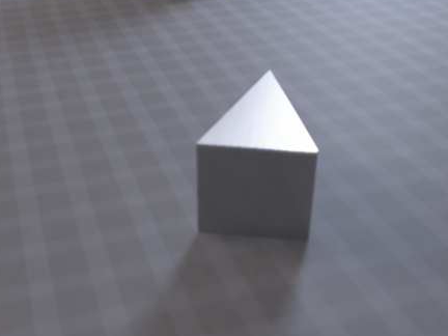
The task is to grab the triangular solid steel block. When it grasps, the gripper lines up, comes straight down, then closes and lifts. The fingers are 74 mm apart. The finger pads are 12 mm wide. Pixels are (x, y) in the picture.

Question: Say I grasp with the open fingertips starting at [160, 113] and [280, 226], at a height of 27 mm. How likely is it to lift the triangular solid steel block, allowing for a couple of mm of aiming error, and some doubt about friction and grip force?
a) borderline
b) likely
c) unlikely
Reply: a
